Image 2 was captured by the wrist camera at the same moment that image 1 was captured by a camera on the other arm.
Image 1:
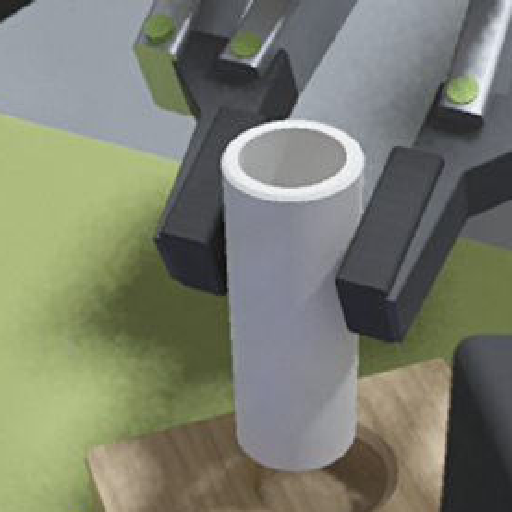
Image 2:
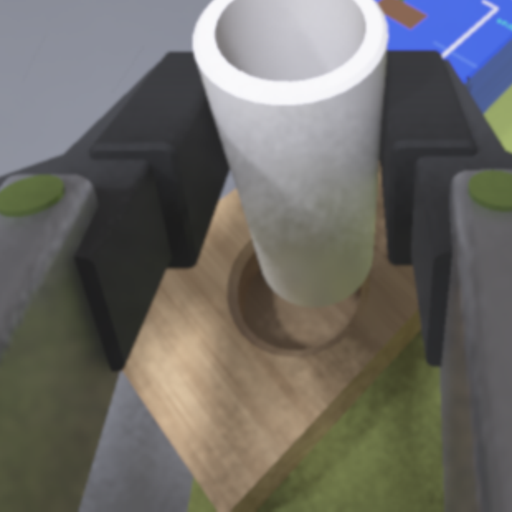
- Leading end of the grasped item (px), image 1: [295, 428]
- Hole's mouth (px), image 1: [320, 469]
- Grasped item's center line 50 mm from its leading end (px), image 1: [292, 171]
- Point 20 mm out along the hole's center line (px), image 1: [321, 383]
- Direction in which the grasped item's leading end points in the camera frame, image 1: [0.05, 0.69, 0.72]
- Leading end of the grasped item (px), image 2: [316, 251]
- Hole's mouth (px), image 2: [299, 282]
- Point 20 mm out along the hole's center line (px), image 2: [288, 232]
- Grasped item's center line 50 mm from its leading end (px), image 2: [293, 43]
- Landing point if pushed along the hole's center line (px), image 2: [319, 273]
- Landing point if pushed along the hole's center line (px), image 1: [296, 469]
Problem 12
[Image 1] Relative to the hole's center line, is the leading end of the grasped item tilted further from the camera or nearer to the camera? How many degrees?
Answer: Nearer, 1°
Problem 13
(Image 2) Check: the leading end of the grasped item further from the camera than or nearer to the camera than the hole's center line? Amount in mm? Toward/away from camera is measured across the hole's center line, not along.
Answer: Further, 0.8 mm
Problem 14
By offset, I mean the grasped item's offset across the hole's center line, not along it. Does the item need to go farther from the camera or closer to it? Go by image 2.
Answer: Closer to the camera, by 0.8 mm.
